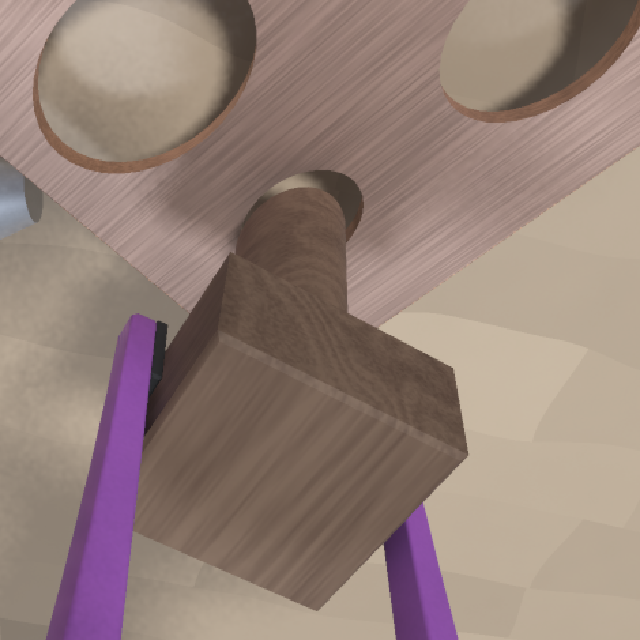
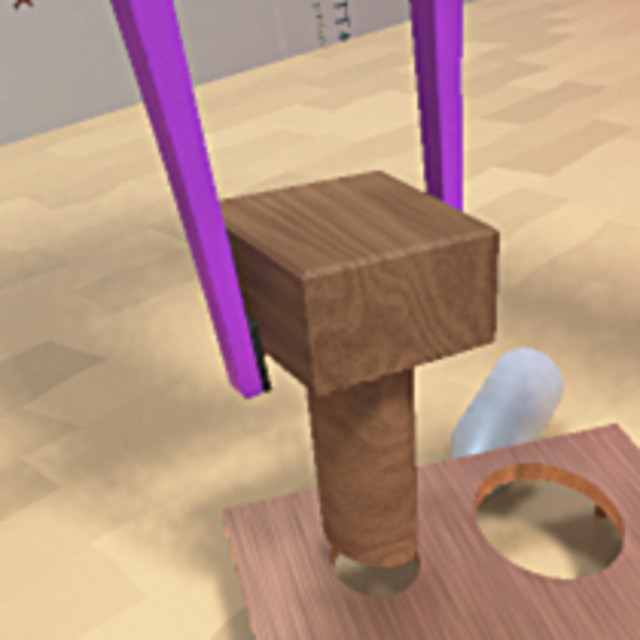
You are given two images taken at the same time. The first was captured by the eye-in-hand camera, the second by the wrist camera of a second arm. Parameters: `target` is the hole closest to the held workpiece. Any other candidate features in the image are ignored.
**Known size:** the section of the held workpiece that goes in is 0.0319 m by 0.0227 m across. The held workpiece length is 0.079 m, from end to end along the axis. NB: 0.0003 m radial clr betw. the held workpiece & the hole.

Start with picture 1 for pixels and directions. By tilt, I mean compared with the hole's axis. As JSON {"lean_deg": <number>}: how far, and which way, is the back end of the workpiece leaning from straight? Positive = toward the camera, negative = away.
{"lean_deg": 2}
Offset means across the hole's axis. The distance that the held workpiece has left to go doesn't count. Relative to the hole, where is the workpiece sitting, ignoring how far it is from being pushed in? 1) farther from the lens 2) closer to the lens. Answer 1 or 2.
1
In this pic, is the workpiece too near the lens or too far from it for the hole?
Too far
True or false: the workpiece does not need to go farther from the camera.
True
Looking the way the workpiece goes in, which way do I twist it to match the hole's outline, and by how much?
Clockwise, 17°
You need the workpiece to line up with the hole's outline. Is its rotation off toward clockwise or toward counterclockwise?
It's off toward counterclockwise.
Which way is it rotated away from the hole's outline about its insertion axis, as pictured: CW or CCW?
CCW
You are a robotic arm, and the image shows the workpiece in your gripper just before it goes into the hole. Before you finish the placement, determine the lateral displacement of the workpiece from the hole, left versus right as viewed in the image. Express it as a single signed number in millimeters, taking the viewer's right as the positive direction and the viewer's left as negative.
-2.8 mm
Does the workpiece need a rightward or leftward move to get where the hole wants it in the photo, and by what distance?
Rightward, 2.8 mm
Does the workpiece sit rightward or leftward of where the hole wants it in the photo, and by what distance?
Leftward, 2.8 mm
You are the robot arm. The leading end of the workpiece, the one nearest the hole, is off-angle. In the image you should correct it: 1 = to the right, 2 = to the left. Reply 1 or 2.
2
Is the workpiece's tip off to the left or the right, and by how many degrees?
The right, 2°
